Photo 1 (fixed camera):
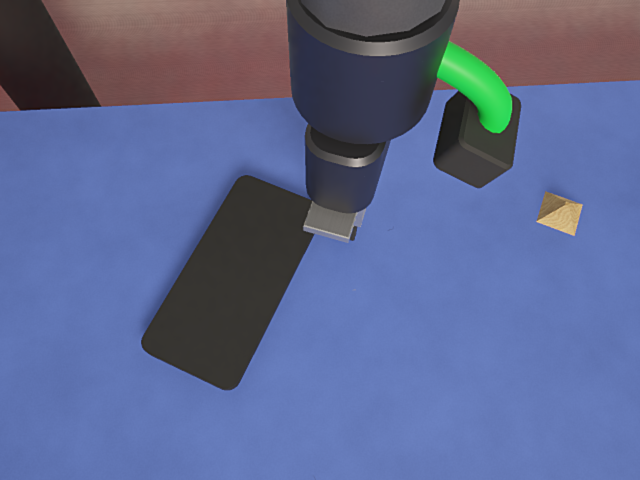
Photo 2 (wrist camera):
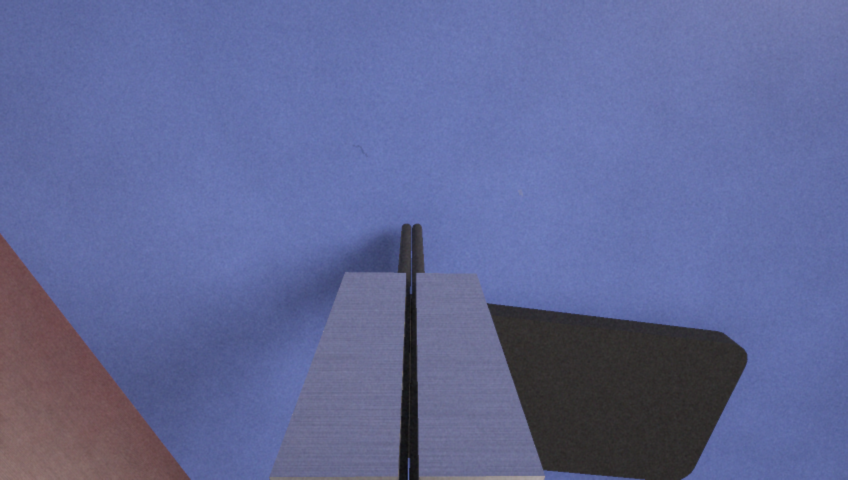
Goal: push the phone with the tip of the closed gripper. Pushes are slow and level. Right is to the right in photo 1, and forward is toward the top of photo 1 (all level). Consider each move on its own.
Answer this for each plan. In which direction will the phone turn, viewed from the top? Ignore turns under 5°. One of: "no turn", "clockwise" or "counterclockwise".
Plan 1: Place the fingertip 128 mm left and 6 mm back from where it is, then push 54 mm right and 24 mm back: no turn
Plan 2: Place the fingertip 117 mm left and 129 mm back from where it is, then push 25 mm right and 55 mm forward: no turn
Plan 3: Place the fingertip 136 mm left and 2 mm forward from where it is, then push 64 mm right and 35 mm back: no turn
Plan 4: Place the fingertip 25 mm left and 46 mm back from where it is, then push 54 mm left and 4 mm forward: clockwise
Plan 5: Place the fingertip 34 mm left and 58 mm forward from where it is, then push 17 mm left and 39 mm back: no turn
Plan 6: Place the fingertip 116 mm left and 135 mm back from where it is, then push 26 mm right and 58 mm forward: no turn
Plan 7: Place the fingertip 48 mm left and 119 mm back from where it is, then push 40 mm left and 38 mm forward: clockwise
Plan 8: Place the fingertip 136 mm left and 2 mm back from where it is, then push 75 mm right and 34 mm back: no turn
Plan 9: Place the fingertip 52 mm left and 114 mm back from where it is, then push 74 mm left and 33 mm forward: clockwise
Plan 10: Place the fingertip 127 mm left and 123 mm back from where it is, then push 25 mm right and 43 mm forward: no turn
